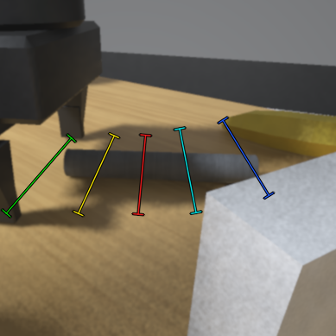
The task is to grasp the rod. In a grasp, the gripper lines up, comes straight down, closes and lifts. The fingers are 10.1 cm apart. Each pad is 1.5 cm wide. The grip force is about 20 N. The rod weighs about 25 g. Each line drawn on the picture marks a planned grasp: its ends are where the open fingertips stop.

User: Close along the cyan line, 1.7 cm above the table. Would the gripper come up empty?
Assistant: Yes
